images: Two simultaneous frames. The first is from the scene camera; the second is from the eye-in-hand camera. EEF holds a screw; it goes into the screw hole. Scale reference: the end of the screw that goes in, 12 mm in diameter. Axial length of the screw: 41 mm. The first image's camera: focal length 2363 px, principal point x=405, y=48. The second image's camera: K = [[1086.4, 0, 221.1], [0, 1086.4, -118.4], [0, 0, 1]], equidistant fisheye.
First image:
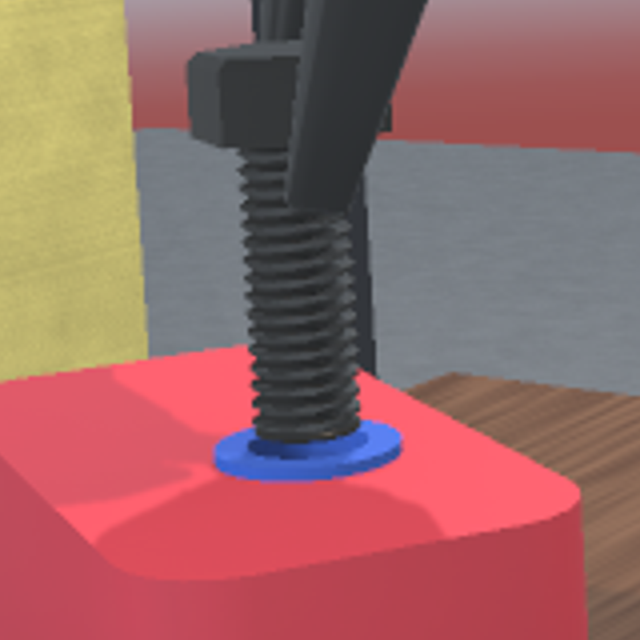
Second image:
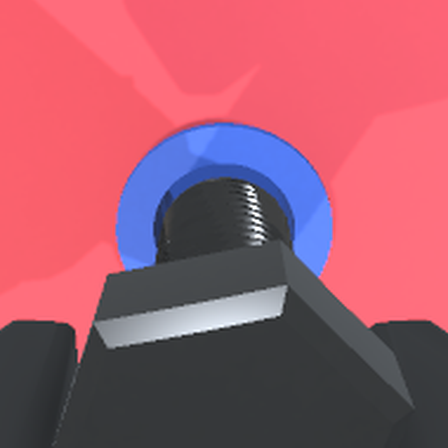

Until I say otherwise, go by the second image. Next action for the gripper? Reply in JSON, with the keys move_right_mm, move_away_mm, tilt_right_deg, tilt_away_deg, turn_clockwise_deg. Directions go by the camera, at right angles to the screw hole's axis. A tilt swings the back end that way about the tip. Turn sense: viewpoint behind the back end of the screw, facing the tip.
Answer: {"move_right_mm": 0.0, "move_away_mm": -0.1, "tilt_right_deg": 0, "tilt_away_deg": 0, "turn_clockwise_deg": 0}
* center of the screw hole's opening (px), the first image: x=308, y=442
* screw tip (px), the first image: x=307, y=429
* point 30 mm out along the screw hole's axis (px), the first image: x=290, y=163
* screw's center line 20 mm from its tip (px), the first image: x=297, y=244
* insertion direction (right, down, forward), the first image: [0.06, 0.99, 0.10]
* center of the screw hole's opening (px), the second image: x=224, y=231
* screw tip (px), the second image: x=224, y=236
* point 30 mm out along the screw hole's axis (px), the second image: x=225, y=366
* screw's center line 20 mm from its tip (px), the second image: x=225, y=319
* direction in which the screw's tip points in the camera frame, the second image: [0.00, 0.01, 1.00]
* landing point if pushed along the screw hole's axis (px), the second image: x=224, y=231
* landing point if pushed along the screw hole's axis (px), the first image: x=308, y=442
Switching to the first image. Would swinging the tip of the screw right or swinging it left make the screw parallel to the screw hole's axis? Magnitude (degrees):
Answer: 0°
